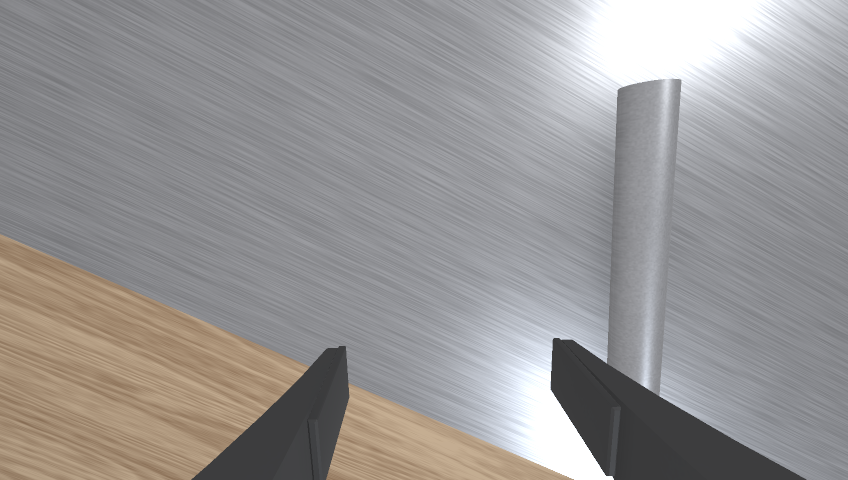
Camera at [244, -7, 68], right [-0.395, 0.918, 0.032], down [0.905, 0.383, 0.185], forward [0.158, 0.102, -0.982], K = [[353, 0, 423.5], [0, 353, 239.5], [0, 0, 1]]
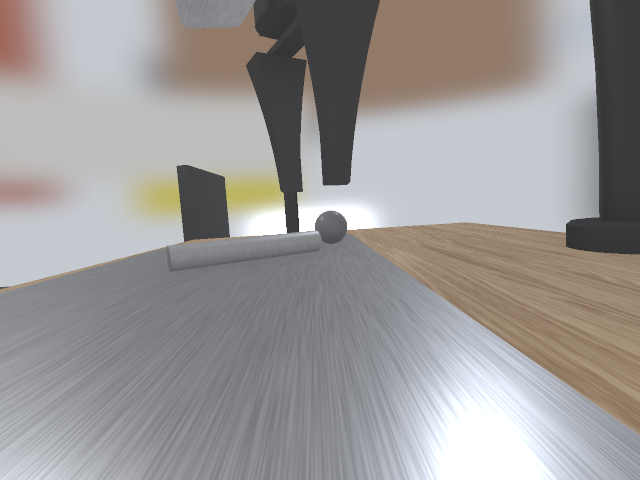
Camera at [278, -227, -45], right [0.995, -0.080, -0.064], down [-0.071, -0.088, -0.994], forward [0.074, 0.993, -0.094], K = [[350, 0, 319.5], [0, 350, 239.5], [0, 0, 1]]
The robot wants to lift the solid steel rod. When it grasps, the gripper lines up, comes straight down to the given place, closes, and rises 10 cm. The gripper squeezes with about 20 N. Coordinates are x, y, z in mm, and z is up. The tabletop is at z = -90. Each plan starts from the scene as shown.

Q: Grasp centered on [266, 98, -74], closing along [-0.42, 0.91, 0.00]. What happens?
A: It slips out of the fingers as they lift.

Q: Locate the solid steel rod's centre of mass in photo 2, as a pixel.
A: [250, 248]

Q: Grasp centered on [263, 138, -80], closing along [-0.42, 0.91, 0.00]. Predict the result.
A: A finger hits the solid steel rod on the way in.

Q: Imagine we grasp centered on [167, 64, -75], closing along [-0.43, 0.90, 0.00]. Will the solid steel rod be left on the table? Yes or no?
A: Yes
